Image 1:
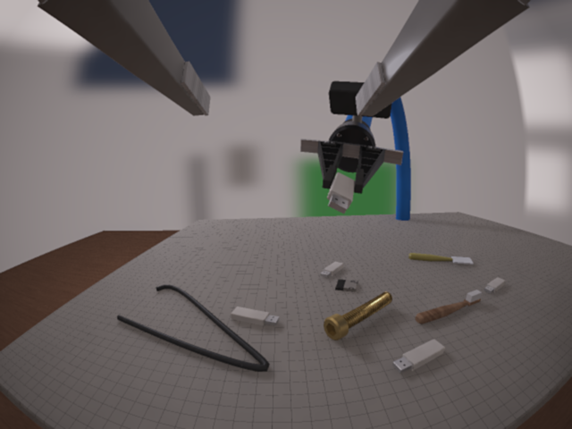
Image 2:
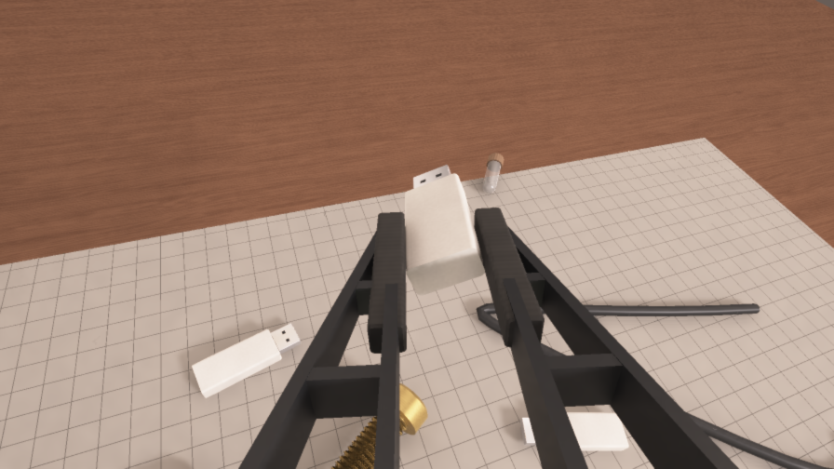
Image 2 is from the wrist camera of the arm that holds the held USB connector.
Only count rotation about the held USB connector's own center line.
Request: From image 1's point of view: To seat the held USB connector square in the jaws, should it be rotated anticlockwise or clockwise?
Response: Anticlockwise
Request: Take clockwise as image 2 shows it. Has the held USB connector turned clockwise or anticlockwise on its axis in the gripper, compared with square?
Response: Anticlockwise
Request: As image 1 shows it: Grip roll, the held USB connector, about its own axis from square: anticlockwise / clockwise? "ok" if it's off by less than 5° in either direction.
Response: Clockwise
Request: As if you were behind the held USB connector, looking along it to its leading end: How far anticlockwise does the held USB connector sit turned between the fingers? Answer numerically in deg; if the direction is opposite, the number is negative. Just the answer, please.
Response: +20
